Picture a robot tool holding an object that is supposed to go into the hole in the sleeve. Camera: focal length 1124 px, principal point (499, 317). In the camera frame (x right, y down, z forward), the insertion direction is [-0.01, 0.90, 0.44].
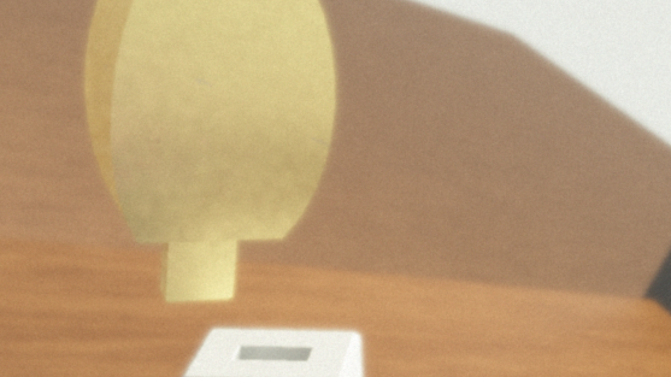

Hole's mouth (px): (272, 353)
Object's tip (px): (196, 295)
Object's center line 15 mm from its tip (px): (210, 88)
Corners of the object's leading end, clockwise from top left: (159, 291), (225, 288), (232, 298), (165, 302)
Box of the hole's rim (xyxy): [232, 345, 312, 360]
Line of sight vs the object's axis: 64°
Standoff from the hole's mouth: 1.5 mm
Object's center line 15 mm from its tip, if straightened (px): (171, 85)
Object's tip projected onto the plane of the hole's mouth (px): (198, 314)
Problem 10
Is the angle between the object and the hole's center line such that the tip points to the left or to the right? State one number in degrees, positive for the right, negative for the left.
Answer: -9
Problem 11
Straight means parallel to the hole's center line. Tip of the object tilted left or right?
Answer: Left
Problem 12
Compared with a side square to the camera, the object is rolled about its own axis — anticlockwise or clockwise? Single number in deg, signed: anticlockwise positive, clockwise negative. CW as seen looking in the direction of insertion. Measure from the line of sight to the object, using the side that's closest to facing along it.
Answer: +16
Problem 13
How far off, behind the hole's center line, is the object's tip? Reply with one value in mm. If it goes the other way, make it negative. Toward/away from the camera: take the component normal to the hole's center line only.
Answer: +7.2
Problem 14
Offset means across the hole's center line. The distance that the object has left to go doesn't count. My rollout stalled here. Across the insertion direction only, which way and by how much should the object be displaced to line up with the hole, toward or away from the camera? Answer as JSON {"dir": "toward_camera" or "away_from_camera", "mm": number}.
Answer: {"dir": "toward_camera", "mm": 7.2}
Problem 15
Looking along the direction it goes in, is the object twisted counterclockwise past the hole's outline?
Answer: Yes.
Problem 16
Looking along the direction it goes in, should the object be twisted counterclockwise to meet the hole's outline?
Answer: No.
